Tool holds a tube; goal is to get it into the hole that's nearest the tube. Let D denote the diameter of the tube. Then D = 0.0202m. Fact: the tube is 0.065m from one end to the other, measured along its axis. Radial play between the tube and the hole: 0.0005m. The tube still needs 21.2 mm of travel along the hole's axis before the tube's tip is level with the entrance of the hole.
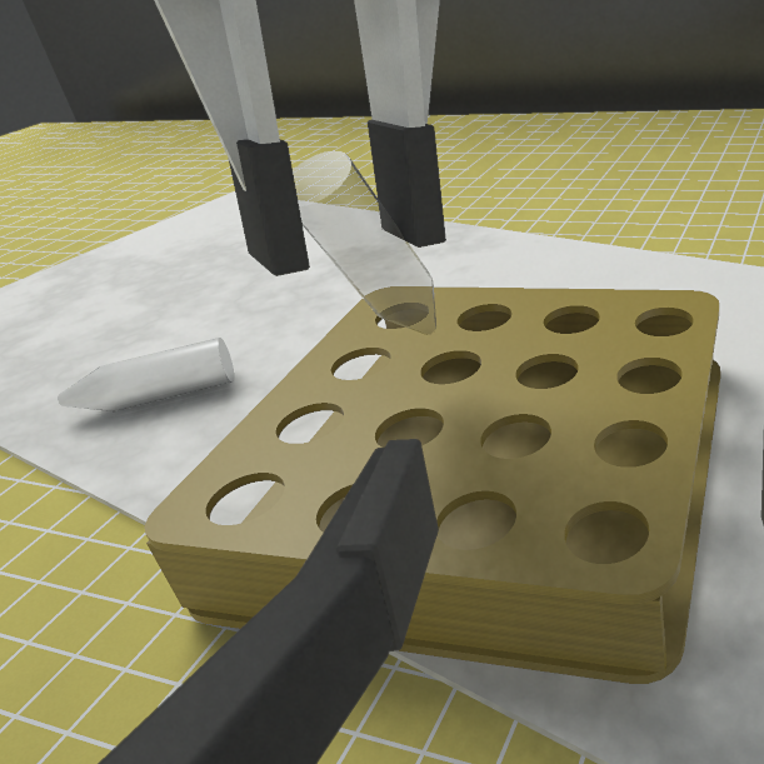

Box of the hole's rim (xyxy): [420, 350, 481, 384]
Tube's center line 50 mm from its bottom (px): x=346, y=219
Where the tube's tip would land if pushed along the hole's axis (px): x=442, y=383
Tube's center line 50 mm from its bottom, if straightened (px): x=393, y=178
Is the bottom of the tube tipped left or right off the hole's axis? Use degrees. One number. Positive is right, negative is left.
16.7
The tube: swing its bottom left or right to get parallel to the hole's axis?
Left
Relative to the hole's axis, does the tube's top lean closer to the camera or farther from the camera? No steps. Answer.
Closer
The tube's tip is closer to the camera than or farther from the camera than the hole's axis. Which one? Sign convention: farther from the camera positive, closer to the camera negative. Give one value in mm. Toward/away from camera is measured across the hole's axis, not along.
-9.0
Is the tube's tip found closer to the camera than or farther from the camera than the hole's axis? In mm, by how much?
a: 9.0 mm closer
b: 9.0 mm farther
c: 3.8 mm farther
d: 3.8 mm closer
a
